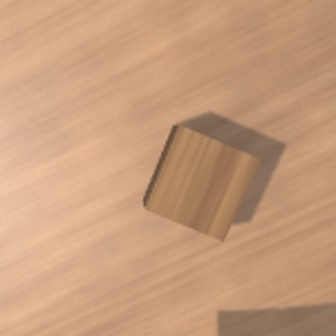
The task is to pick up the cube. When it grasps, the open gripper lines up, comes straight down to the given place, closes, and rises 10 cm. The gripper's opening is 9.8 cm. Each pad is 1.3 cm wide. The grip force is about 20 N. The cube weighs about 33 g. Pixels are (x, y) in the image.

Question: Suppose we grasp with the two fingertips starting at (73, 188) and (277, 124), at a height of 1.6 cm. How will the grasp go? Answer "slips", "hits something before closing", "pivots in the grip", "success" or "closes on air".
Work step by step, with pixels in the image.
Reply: Way in: clear.
The fingers overlap it by 2.3 cm from their tips.
They meet a corner or a slope.
That's too steep for friction to hold.
Answer: slips
